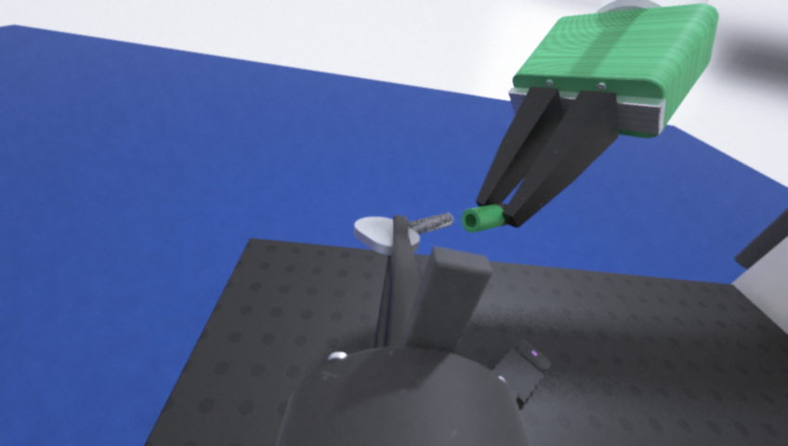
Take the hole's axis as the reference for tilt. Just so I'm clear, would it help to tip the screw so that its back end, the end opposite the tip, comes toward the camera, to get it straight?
No
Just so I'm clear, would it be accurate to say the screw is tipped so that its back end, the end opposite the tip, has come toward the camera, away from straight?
Yes
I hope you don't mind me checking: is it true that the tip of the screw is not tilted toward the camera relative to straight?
Yes
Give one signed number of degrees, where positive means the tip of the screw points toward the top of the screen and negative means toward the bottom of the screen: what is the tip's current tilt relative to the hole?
3
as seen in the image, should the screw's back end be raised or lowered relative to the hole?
it should be raised.
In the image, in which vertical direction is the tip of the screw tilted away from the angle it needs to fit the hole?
Up
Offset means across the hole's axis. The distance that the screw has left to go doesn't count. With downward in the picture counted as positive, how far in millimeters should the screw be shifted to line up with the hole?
+3.1 mm
